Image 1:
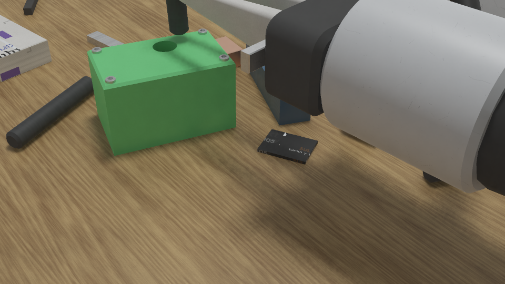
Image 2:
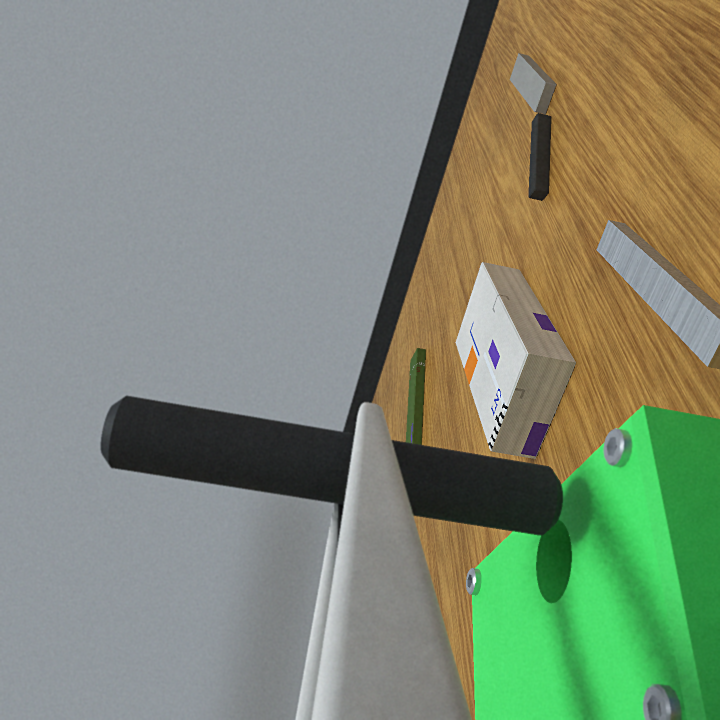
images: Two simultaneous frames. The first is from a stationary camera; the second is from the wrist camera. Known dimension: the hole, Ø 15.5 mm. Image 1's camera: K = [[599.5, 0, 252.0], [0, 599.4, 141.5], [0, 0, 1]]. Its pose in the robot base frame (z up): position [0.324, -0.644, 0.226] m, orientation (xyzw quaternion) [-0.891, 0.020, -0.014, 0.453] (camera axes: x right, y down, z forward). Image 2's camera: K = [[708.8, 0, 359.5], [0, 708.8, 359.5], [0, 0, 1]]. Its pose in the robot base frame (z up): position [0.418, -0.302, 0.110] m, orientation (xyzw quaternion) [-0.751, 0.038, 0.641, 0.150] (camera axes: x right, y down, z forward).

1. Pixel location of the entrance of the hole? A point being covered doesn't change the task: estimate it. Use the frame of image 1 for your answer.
(164, 46)

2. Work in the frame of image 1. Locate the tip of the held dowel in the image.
(179, 32)

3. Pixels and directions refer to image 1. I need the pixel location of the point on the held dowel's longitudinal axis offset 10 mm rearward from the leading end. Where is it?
(177, 17)

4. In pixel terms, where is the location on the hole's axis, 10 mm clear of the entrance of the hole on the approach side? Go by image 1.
(163, 31)

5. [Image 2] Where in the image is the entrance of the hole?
(553, 560)

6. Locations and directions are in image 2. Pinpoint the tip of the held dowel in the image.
(553, 502)

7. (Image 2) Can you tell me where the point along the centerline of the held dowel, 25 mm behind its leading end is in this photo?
(418, 480)

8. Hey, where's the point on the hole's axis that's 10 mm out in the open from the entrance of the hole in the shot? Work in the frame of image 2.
(503, 553)

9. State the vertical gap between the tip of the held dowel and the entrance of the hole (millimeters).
4.9

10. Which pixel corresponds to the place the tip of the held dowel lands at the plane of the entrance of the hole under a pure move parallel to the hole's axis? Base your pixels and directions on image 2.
(578, 506)

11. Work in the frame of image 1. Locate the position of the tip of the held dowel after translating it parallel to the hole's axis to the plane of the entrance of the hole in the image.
(180, 39)

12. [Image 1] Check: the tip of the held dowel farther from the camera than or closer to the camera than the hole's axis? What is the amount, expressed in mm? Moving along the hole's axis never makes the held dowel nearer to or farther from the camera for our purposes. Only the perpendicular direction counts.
8.9 mm farther

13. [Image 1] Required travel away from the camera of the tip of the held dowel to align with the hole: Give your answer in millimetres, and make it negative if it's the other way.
-8.9

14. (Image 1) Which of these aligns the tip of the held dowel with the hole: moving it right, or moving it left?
Left

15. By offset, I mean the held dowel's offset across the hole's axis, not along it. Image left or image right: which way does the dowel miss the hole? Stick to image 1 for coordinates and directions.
Image right

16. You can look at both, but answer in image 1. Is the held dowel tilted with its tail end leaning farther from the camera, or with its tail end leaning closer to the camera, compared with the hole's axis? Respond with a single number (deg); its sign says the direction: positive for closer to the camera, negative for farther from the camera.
-1

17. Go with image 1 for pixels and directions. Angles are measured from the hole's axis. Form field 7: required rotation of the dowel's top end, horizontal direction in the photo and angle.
Right, 2°

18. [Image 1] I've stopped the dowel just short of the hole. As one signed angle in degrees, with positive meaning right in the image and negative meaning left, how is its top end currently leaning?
-2°
